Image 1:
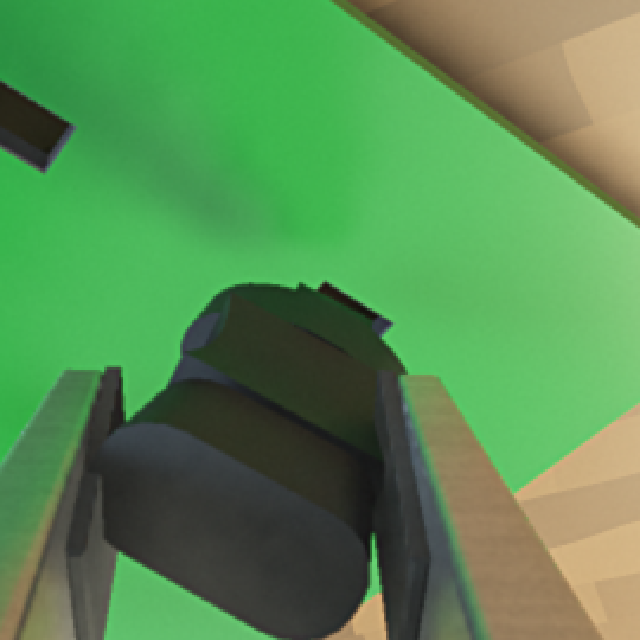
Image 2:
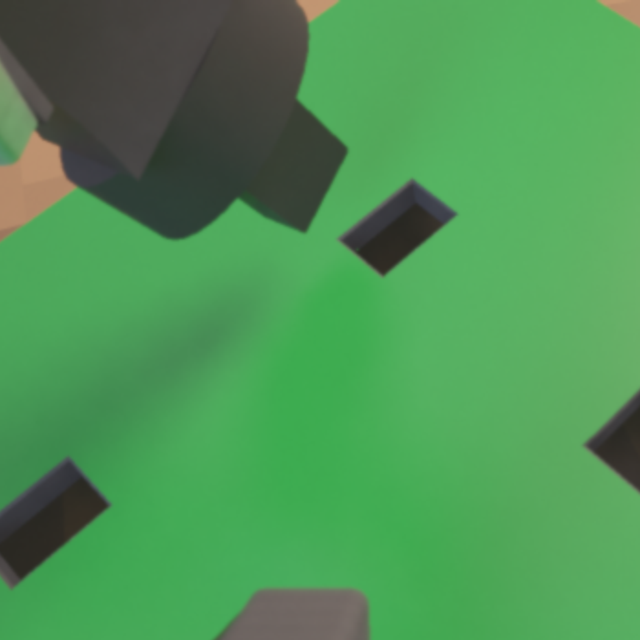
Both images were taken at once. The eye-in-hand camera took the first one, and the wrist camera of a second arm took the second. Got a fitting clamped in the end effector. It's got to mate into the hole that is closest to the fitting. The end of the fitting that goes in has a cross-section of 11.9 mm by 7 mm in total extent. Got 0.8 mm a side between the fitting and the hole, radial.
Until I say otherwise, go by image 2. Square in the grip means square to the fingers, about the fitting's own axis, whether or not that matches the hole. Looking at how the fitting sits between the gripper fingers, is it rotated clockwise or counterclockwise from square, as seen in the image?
Clockwise
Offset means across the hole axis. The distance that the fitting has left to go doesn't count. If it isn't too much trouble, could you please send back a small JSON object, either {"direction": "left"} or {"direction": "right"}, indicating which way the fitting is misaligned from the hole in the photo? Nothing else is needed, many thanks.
{"direction": "left"}
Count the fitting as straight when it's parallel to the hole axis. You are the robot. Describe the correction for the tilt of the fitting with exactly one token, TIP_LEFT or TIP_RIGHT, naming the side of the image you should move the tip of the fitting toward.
TIP_LEFT
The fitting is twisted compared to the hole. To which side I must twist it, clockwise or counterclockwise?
Clockwise
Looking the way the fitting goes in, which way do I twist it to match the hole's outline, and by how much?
Clockwise, 12.7°
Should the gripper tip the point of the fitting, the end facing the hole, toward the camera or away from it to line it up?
Toward the camera
